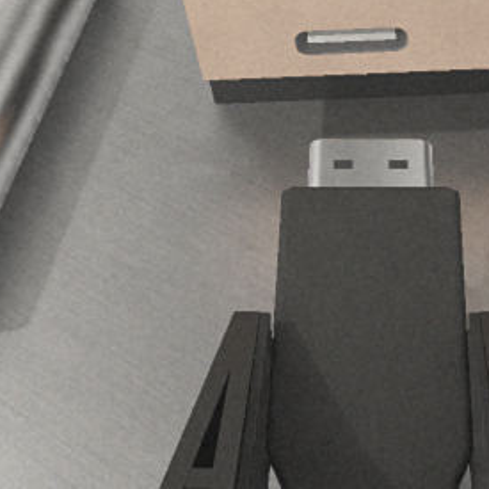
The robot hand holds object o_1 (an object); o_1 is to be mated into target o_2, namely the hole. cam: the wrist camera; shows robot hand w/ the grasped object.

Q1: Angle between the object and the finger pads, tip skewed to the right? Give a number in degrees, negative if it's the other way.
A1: 0
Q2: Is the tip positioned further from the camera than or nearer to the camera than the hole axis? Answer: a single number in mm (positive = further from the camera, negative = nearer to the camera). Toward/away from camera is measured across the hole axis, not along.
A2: -0.3
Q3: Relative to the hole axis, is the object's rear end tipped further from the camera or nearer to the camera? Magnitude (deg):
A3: 8° further
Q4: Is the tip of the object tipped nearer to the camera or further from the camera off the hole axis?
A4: Nearer
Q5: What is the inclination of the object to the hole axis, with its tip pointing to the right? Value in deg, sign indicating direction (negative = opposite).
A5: 0
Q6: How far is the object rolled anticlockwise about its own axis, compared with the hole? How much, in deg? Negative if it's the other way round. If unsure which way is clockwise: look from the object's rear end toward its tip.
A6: -4
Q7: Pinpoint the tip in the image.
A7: (370, 147)
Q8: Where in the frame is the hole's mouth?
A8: (351, 41)
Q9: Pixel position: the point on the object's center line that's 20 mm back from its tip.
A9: (370, 278)
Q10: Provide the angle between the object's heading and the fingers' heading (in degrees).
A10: 28
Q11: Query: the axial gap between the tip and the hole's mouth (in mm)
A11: 21.3
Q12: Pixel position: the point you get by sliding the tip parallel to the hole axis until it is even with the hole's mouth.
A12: (371, 40)
